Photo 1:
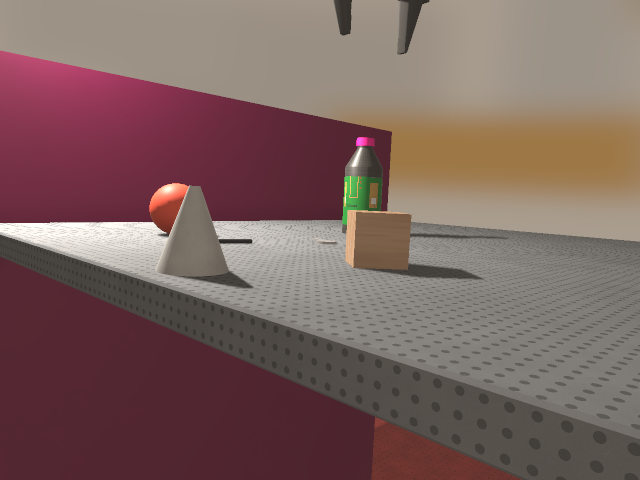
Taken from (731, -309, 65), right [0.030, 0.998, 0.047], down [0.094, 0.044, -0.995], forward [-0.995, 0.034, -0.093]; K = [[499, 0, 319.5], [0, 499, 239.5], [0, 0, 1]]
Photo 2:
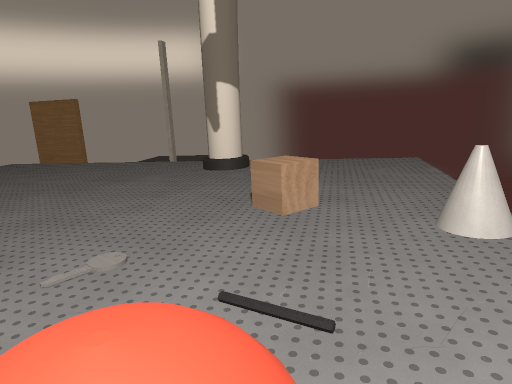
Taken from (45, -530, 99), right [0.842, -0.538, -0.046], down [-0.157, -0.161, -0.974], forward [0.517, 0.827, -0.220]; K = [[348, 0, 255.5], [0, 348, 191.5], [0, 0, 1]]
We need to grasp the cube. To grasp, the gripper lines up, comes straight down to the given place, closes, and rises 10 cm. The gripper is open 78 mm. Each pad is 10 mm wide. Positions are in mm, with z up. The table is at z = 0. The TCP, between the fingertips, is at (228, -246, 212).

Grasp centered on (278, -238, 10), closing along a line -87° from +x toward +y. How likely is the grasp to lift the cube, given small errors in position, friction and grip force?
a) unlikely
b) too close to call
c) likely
c
